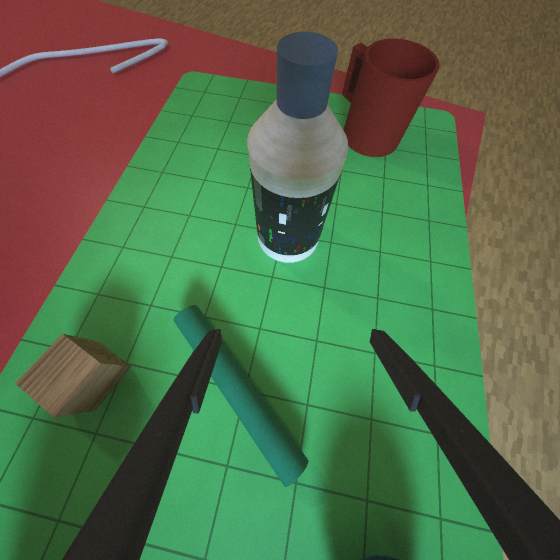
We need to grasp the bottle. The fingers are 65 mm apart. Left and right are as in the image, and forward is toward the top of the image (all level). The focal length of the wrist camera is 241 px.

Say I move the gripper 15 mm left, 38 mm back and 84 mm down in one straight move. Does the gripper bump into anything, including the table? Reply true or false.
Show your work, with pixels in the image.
Path of the gripper's tip: (296, 335) to (266, 410)
Height above the table: 111 mm to 26 mm
Nothing is in the way.
Answer: false

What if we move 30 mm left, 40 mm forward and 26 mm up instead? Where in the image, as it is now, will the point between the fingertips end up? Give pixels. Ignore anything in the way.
(223, 221)

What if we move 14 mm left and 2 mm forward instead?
(263, 330)

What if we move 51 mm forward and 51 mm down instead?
(288, 275)

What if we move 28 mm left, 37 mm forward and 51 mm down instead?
(247, 293)

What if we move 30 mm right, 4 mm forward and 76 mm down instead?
(328, 347)

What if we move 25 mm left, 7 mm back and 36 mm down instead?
(247, 357)
